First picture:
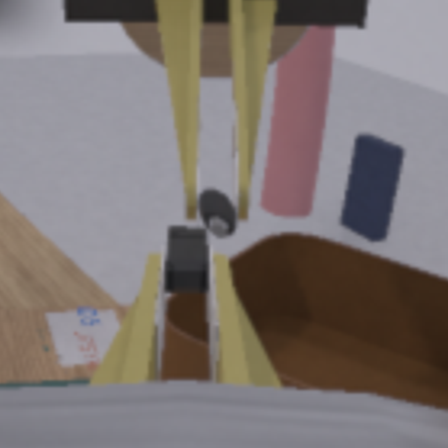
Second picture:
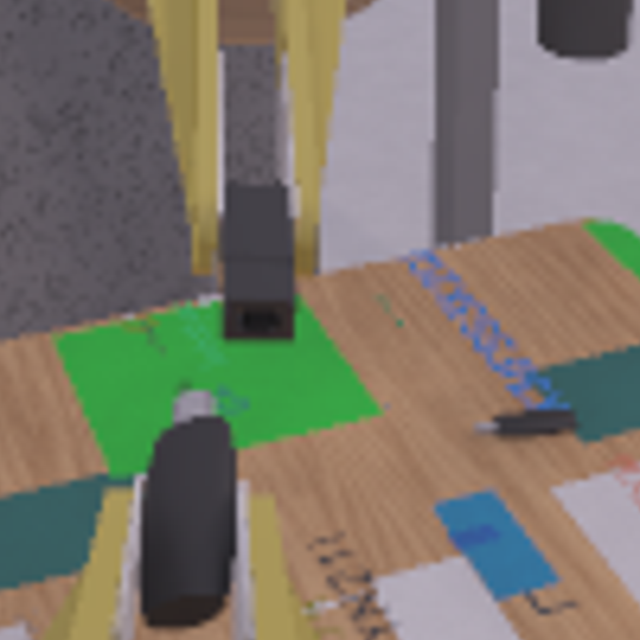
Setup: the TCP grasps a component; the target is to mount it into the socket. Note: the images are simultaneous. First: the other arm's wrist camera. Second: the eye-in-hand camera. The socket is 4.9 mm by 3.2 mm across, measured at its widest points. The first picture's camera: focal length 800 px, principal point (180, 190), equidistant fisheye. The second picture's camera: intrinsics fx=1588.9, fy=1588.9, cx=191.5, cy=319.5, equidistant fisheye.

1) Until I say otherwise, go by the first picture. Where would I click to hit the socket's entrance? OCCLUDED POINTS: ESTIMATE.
(187, 241)

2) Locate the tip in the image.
(218, 231)

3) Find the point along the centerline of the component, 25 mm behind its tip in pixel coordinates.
(217, 203)

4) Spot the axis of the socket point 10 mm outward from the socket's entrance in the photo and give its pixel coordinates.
(187, 227)

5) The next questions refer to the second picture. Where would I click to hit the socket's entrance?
(258, 321)

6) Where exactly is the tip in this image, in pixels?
(194, 400)

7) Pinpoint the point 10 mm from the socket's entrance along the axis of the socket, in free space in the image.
(260, 381)

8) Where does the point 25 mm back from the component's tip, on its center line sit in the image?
(186, 575)

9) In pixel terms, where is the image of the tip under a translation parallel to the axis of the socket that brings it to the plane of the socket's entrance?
(195, 328)

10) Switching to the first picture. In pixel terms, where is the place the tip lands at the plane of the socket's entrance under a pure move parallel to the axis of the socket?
(220, 247)

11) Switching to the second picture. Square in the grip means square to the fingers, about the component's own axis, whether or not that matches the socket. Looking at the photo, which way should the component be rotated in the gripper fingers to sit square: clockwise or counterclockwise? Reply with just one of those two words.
clockwise

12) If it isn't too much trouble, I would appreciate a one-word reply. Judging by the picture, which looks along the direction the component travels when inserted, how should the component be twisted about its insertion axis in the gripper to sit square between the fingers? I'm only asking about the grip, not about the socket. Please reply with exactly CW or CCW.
CW

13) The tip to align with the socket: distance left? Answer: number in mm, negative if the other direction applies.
-7.1

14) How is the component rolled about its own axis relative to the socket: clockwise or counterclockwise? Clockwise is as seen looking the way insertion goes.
counterclockwise

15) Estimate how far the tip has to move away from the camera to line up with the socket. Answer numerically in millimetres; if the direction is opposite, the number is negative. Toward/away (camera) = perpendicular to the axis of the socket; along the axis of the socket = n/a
-0.9

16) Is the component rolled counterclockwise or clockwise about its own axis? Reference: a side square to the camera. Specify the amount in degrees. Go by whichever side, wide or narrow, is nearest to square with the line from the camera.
Unclear from this view: probably between 3 degrees counterclockwise and 52 degrees counterclockwise. A closer look or another angle would help.
